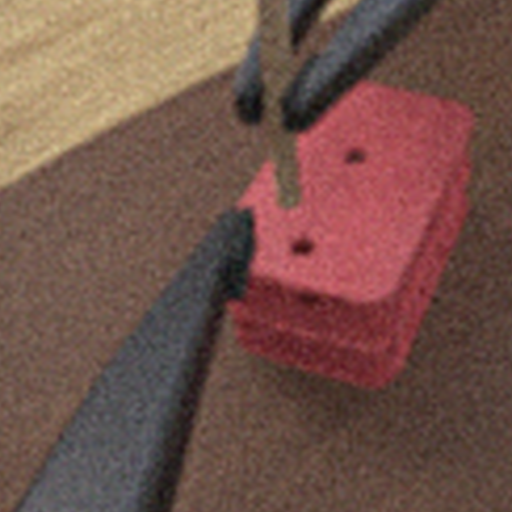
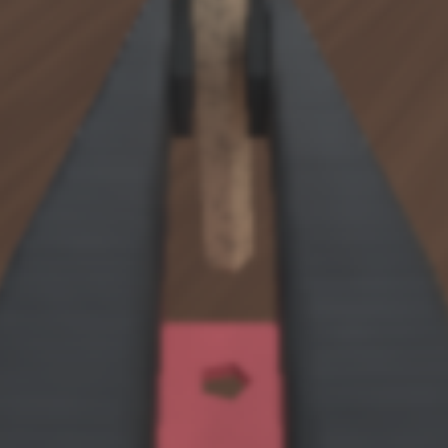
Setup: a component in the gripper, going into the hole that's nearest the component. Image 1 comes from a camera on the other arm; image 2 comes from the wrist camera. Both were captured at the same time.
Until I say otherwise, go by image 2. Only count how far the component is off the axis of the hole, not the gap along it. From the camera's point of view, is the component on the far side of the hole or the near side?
The far side

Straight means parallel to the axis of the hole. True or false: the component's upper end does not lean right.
true

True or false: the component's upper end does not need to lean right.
false
